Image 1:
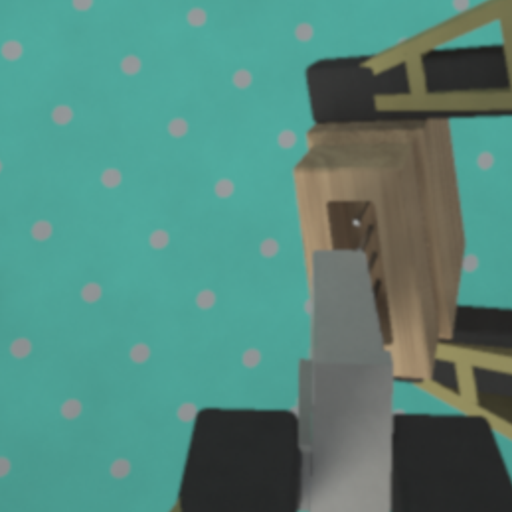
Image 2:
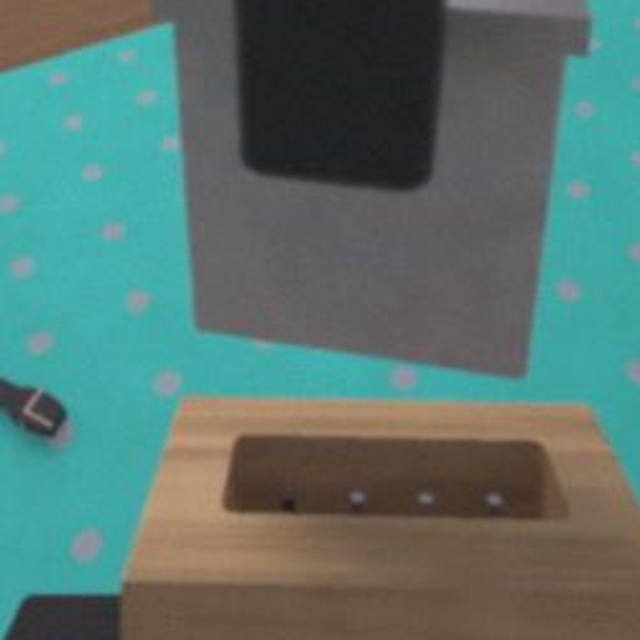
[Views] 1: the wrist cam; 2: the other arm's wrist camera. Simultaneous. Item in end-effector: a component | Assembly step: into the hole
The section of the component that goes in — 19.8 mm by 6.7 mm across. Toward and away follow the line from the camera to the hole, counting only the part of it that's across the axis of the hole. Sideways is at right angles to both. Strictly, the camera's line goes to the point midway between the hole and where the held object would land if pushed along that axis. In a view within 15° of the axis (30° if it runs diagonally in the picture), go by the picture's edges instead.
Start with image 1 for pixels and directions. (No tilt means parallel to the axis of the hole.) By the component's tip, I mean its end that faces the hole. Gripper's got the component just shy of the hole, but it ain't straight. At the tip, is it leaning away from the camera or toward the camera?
Away
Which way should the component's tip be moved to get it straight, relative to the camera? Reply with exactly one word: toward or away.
toward
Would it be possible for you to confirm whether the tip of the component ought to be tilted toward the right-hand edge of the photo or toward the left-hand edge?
It ought to be tilted toward the right-hand edge.
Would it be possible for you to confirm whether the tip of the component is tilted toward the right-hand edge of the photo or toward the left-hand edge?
It is tilted toward the left-hand edge.
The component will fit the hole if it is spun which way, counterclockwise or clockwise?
counterclockwise
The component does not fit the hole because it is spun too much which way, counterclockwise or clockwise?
clockwise
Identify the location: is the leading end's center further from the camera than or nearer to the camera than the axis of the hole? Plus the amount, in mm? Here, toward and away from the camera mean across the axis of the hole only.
Further, 2 mm
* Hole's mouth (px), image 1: (359,272)
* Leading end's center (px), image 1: (336,327)
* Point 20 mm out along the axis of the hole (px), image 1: (317,368)
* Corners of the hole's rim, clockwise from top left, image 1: (325,200), (374,200), (394,346), (344,342)
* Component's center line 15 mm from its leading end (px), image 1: (344,416)
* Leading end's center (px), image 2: (361,314)
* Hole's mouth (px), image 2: (392,474)
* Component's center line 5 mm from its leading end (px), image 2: (363,250)
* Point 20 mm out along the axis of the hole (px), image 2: (397,153)
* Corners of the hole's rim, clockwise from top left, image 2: (235,433), (543,440), (573,520), (219,512)
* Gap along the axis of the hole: 10 mm
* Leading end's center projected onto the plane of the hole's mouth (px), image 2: (359,463)
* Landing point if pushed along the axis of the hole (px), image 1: (354,285)
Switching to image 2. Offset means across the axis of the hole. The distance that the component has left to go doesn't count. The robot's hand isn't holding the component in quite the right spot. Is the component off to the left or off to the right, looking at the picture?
It's off to the left.
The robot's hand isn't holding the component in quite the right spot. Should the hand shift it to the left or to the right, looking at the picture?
It should shift it to the right.
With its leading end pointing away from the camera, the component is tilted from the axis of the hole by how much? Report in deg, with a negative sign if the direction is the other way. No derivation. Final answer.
+18.5
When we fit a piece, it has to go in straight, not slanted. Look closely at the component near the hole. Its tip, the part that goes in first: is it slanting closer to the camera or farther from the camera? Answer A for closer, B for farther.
B
